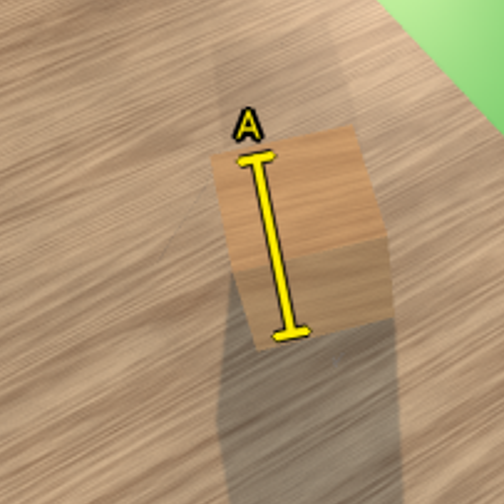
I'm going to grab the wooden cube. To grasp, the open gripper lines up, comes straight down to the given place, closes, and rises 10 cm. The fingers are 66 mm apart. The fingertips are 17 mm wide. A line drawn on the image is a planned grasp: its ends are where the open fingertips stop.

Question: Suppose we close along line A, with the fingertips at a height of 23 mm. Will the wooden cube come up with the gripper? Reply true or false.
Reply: true
